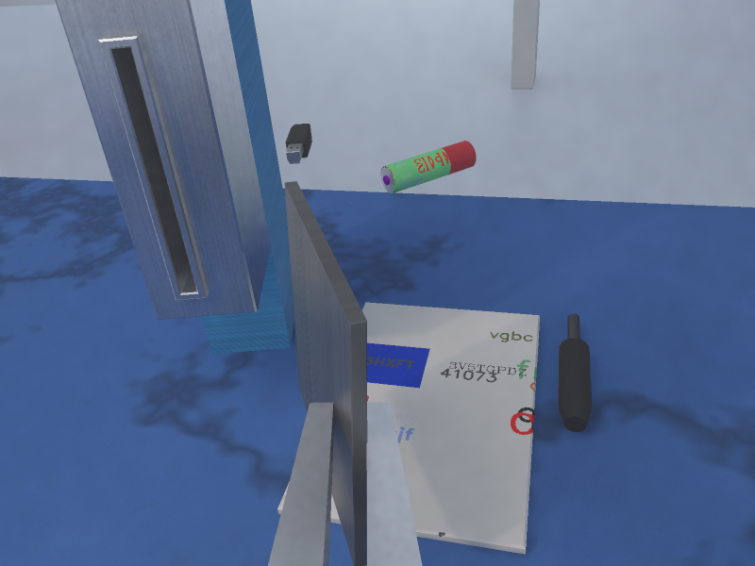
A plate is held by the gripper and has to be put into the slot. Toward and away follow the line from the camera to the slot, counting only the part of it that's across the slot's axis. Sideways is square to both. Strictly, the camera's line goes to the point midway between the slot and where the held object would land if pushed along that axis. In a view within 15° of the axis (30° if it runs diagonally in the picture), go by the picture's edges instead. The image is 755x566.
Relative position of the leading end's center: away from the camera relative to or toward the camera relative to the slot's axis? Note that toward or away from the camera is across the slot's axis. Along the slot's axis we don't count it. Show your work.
Leading end at [298, 294], slot at [158, 184]
Gap along the axis ≈ 5.7 mm
Pushed straight in, it lands at [299, 282]
Its miss has a component of 51.3 px away from the camera
Scale that way ≈ 3.37 px/mm
Offset = 51.3 / 3.37 = 15.2 mm
So: Away

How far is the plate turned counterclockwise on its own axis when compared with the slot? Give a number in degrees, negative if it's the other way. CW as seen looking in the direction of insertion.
-5

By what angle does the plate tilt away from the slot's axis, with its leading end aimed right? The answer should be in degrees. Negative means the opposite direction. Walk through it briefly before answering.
Leading end at [298, 294]
50 mm back along its center line: [346, 425]
If it were straight, that would be at [280, 438]
The difference has a component of 58.4 px right
At about 4.97 px/mm, that's 58.4 / 4.97 = 11.8 mm
Its back end leans asin(11.8 / 50) = 14° that way, so its leading end points left
So: -14

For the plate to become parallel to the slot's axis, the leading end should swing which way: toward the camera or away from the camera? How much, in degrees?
7° toward
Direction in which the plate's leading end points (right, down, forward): [-0.27, -0.50, 0.82]
